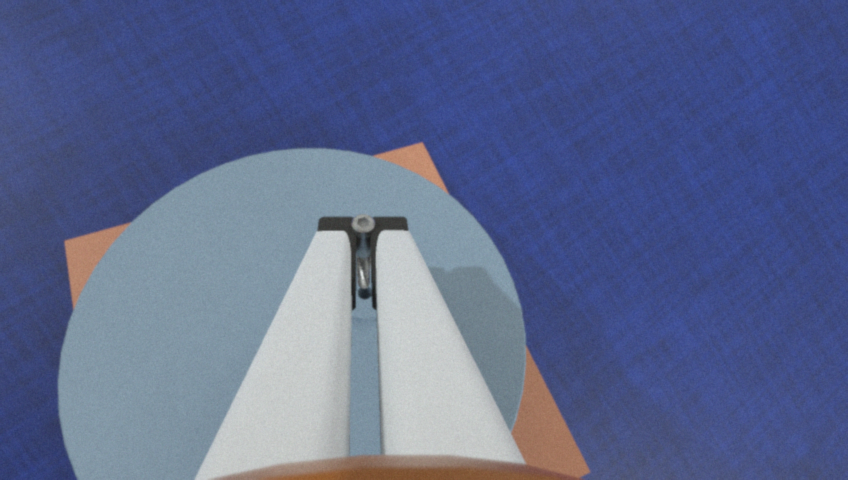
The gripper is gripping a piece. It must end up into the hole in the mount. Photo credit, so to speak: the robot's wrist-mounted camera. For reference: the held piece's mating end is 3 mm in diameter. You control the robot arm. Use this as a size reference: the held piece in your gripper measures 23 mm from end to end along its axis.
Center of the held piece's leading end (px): [363, 283]
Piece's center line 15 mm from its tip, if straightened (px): [363, 254]
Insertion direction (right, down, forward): [-0.09, 0.48, 0.88]
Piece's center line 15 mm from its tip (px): [363, 246]
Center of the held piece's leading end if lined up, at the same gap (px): [364, 283]
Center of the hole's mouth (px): [364, 292]
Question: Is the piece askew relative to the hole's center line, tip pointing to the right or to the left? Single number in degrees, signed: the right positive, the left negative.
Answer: 0
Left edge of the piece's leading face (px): [357, 283]
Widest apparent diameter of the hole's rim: 15 px
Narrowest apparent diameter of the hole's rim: 13 px
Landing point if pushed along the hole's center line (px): [364, 292]
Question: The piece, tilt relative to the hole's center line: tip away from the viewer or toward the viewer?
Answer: Toward
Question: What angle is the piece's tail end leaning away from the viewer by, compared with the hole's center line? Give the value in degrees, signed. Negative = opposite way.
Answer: 8
